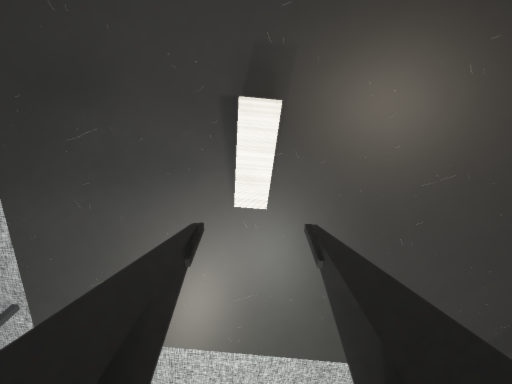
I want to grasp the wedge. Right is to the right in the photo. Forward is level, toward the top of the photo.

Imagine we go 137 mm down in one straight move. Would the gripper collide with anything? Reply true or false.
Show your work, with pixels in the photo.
Path of the gripper's tip: [254, 226] to [255, 162]
Height above the table: 131 mm to -6 mm
After 131 mm, a finger hits the table at [281, 162].
Answer: true
